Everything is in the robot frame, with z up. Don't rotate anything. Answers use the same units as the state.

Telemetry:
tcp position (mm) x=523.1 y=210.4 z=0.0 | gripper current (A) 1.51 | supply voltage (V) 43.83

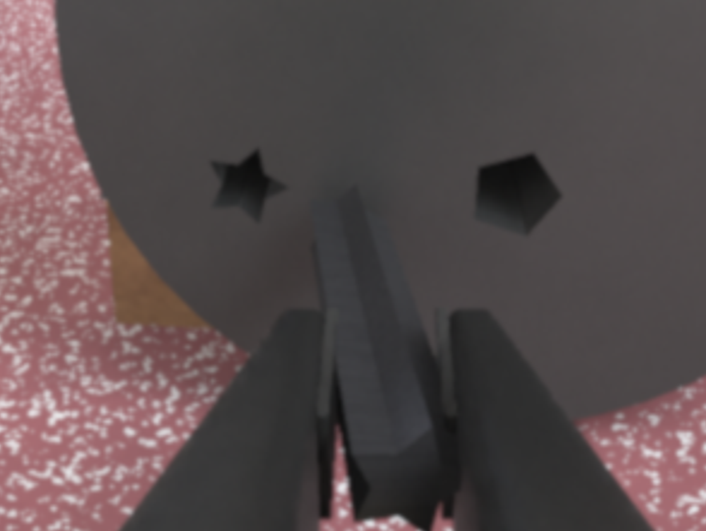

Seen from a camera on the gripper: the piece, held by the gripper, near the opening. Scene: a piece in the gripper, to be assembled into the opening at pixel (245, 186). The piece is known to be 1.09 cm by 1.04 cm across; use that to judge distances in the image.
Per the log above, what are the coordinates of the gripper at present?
x=523.1 y=210.4 z=0.0

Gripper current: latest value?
1.51 A
